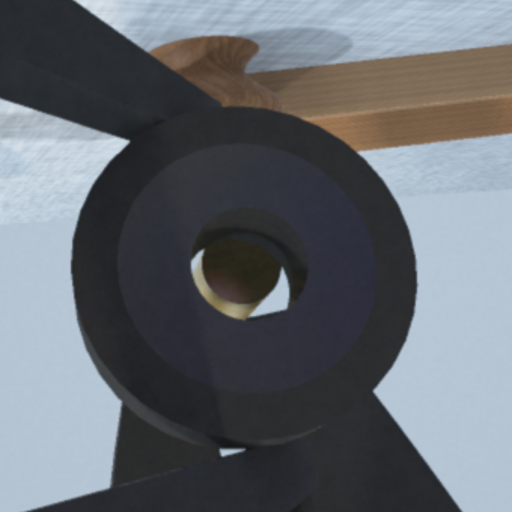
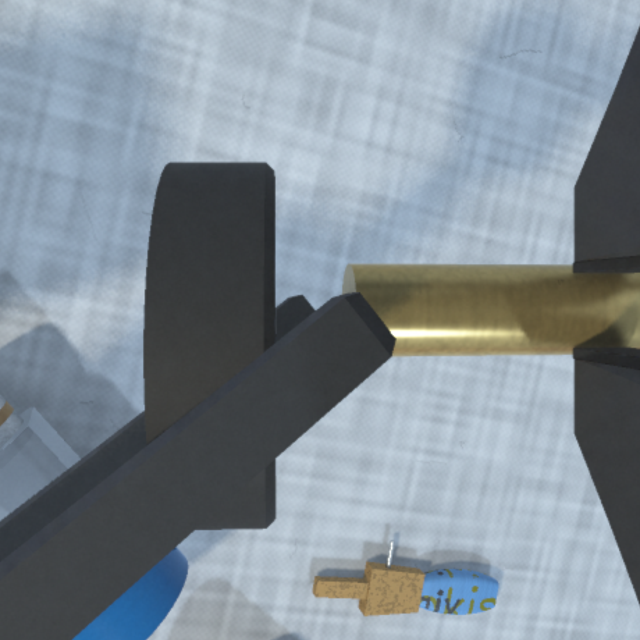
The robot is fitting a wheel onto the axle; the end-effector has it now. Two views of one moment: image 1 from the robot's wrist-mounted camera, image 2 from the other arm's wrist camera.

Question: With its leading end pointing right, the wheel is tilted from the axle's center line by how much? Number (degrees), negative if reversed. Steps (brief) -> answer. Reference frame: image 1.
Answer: Leading end at (236, 290)
10 mm back along its center line: (251, 261)
If it were straight, that would be at (253, 267)
The difference has a component of 2.0 px left
At about 10.28 px/mm, that's 2.0 / 10.28 = 0.2 mm
Its rear end leans asin(0.2 / 10) = 1° that way, so its leading end points right
Answer: 1
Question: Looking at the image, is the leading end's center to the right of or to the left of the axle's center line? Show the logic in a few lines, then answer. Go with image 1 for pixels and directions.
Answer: Leading end at (236, 290), axle at (241, 264)
Gap along the axis ≈ 7.7 mm
Pushed straight on, it lands at (225, 304)
Its miss has a component of 15.7 px left
Scale that way ≈ 8.48 px/mm
Offset = 15.7 / 8.48 = 1.9 mm
Answer: left
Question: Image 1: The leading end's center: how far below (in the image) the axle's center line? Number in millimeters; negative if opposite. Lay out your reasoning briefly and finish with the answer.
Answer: Leading end at (236, 290), axle at (241, 264)
Gap along the axis ≈ 7.7 mm
Pushed straight on, it lands at (225, 304)
Its miss has a component of 40.7 px toward the bottom of the picture
Scale that way ≈ 8.35 px/mm
Offset = 40.7 / 8.35 = 4.9 mm
Answer: 4.9
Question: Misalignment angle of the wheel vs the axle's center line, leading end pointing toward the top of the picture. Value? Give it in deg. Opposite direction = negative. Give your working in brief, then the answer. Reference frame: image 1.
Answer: Leading end at (236, 290)
10 mm back along its center line: (251, 261)
If it were straight, that would be at (253, 267)
The difference has a component of 6.6 px toward the top of the picture
At about 10.11 px/mm, that's 6.6 / 10.11 = 0.7 mm
Its rear end leans asin(0.7 / 10) = 4° that way, so its leading end points toward the bottom of the picture
Answer: -4
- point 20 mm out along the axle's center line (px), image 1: (277, 213)
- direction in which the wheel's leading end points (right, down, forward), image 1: [-0.18, 0.30, 0.94]
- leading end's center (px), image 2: (275, 342)
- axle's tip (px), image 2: (348, 310)
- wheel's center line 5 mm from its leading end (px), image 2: (222, 343)
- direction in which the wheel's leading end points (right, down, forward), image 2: [1.00, 0.00, 0.05]
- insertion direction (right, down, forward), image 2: [0.99, 0.00, 0.11]
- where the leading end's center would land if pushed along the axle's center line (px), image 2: (355, 342)
